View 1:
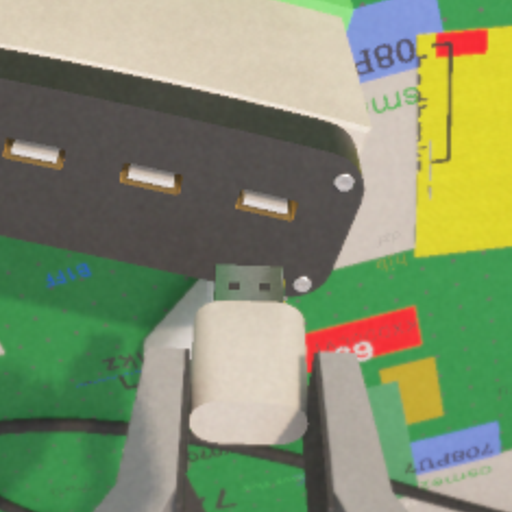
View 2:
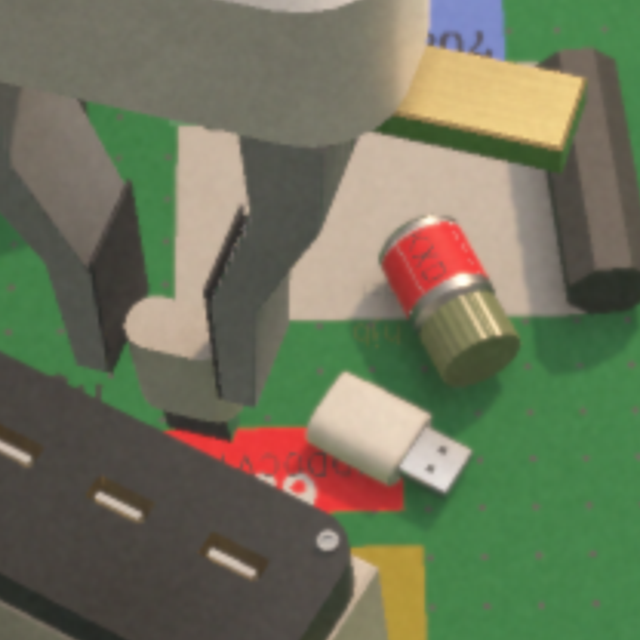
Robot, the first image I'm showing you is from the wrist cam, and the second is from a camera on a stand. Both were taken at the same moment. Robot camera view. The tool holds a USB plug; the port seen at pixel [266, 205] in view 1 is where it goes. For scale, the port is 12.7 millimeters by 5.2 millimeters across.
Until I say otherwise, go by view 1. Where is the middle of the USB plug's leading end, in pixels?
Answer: [248, 274]
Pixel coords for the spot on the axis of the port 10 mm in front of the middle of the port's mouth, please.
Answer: [268, 233]
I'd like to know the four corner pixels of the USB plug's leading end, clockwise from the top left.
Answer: [214, 263], [283, 265], [281, 285], [214, 282]
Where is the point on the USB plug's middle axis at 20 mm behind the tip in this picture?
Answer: [248, 356]
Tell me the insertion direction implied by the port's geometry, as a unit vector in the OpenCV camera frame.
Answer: [0.13, -0.65, 0.75]
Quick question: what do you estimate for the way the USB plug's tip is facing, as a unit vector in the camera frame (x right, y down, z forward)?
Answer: [0.13, -0.68, 0.72]
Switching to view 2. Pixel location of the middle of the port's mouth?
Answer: [234, 556]
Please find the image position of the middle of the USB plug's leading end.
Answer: [204, 425]
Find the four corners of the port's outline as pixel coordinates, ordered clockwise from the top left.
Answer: [212, 530], [271, 560], [256, 582], [197, 553]
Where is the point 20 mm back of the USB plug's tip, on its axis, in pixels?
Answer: [189, 369]
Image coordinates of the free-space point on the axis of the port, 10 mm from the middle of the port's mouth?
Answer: [228, 530]
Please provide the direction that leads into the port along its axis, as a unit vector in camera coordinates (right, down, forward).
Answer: [0.05, 0.58, 0.81]
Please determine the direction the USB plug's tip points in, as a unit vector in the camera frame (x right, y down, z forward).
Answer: [0.06, 0.55, 0.83]
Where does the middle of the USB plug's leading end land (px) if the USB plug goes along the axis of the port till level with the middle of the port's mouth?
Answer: [224, 515]
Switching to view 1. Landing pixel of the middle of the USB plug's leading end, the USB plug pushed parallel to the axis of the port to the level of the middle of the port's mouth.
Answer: [246, 174]
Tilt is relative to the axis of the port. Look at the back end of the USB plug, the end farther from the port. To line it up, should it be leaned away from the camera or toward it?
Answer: Toward it
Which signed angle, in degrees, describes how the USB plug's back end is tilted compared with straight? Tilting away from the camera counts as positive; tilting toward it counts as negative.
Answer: +2.4°
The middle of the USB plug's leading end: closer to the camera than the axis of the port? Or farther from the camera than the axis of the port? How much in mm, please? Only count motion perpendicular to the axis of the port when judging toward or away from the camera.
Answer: 7.8 mm closer
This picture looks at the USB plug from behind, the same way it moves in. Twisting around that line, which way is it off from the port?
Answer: Counterclockwise.
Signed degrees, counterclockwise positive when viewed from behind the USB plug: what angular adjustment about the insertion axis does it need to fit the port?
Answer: -13.5
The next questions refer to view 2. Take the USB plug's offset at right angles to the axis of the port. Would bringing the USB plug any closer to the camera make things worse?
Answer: No
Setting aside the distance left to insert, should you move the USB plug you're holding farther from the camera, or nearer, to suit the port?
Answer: Nearer
